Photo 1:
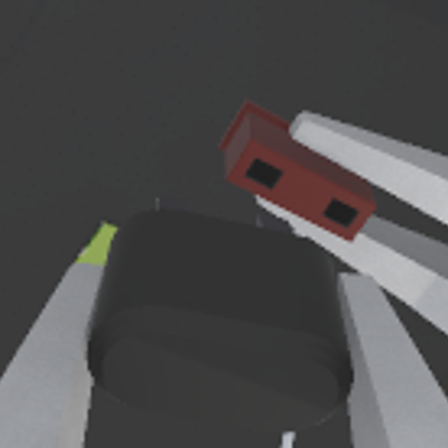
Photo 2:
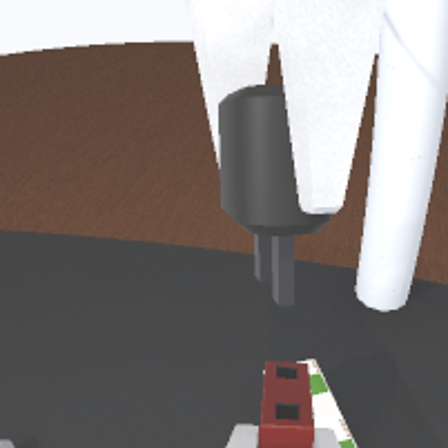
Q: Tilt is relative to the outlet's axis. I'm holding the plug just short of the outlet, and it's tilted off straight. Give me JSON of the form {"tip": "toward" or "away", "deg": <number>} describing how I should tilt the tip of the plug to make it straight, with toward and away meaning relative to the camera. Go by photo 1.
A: {"tip": "away", "deg": 4}

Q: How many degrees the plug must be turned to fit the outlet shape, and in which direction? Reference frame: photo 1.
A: 15° clockwise

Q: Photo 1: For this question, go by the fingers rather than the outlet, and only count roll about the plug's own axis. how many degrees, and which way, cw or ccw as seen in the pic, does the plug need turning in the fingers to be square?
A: 11° ccw

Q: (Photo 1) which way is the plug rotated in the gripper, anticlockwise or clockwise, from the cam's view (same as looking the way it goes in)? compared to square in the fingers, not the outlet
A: clockwise

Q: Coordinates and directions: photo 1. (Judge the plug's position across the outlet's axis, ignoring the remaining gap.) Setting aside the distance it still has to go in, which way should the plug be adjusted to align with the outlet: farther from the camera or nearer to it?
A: Farther

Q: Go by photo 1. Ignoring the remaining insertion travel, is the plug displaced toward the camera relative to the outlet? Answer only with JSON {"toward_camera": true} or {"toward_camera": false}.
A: {"toward_camera": true}

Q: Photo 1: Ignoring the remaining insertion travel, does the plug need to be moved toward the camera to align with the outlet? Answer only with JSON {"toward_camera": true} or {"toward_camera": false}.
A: {"toward_camera": false}

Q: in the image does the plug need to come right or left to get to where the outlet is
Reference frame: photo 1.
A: right

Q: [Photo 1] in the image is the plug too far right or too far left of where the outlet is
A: too far left
